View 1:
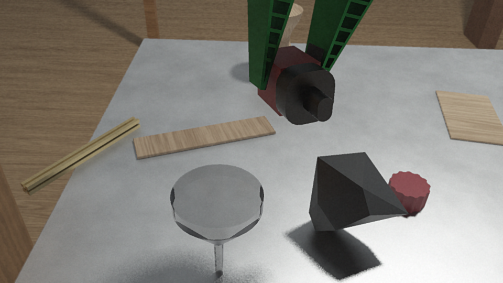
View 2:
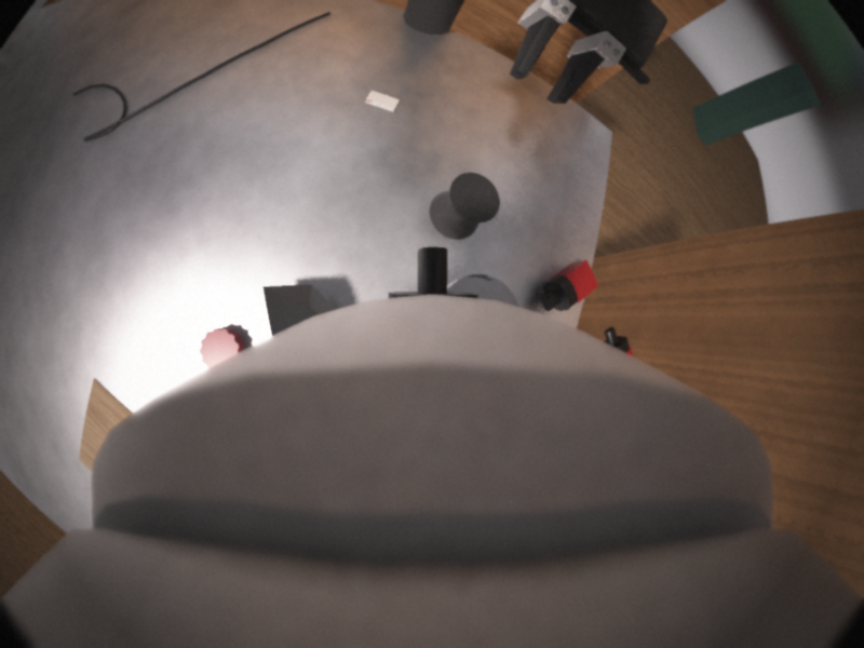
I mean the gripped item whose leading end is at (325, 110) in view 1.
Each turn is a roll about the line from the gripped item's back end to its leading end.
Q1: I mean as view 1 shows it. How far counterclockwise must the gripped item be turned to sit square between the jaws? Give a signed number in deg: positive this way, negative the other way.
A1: -17
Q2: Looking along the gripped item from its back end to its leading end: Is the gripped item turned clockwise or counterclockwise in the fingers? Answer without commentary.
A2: Clockwise
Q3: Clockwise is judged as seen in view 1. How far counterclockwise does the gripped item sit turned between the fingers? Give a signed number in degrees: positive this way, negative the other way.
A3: +17
